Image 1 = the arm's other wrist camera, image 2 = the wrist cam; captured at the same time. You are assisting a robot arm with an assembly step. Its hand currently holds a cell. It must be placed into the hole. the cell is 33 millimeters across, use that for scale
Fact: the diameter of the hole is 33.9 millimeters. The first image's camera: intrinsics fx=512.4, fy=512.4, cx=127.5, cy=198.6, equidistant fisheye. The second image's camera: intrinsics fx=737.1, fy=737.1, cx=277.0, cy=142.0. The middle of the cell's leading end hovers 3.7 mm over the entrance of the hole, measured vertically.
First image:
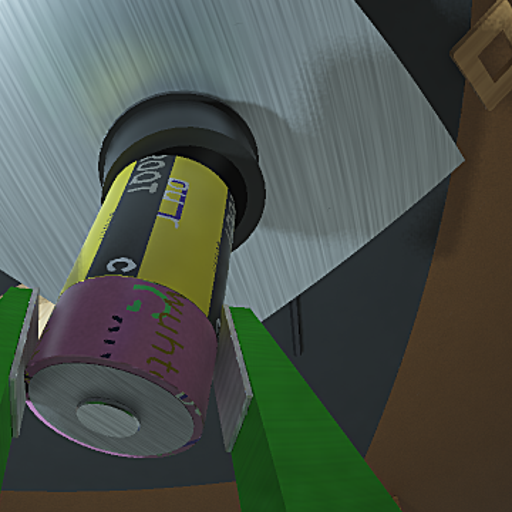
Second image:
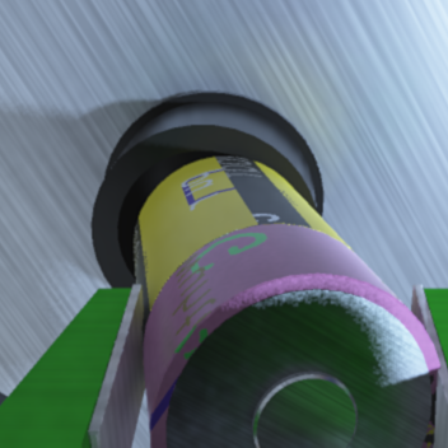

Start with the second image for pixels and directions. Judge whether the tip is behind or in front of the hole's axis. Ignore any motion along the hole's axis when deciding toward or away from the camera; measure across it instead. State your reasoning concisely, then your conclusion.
The second image: tip at [222, 241], hole at [205, 234]
The first image: tip at [171, 210], hole at [184, 203]
Let g be the gap along the axis, d the offset away from the second image's camera, and s the offset to the right in the second image
s ≈ 3.5 mm
In the second image it looks 0.6 mm out along the axis: 0.4 g + 0.91 d - 0.03 s = 0.6
In the first image it looks 1.3 mm out along the axis: 0.54 g - 0.74 d - 0.4 s = 1.3
Solving: g = 3.8 mm, d = -0.9 mm
=> In front
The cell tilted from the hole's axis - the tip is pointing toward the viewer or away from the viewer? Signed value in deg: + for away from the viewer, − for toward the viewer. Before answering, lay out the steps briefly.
Tip at [222, 241]
50 mm back along its center line: [281, 370]
If it were straight, that would be at [193, 408]
The difference has a component of 46.4 px toward the viewer
At about 7.1 px/mm, that's 46.4 / 7.1 = 6.5 mm
Its tail end leans asin(6.5 / 50) = 7° that way, so its tip points away from the viewer
=> +7
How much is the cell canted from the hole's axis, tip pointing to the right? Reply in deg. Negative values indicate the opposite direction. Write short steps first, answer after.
Tip at [222, 241]
50 mm back along its center line: [281, 370]
If it were straight, that would be at [193, 408]
The difference has a component of 78.0 px to the right
At about 8.14 px/mm, that's 78.0 / 8.14 = 9.6 mm
Its tail end leans asin(9.6 / 50) = 11° that way, so its tip points to the left
=> -11
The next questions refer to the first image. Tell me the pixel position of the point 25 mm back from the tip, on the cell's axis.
[151, 276]
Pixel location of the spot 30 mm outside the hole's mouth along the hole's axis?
[194, 277]
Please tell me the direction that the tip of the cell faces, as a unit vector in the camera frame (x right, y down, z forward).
[0.24, -0.57, 0.79]
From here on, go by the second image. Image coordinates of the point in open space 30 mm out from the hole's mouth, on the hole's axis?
[187, 312]
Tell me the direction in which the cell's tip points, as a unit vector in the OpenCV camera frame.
[-0.21, -0.19, 0.96]
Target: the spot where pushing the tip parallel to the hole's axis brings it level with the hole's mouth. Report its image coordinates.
[224, 234]
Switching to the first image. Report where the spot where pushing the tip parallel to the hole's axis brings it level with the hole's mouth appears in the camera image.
[170, 202]
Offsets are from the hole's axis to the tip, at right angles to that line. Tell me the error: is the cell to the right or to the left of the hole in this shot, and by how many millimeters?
To the left, 3.6 millimeters
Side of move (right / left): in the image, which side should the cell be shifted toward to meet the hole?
Right
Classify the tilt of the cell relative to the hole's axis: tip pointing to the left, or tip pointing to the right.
Right
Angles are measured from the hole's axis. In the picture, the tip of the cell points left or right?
right
